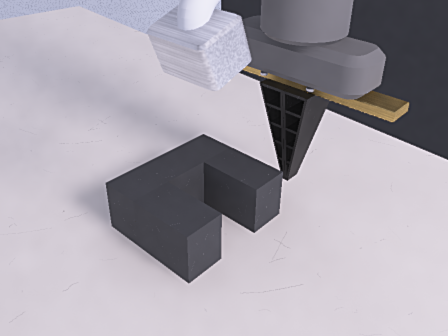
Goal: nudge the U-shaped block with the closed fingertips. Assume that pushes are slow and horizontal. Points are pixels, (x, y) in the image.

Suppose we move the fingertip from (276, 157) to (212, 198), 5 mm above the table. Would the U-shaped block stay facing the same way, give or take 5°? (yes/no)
yes
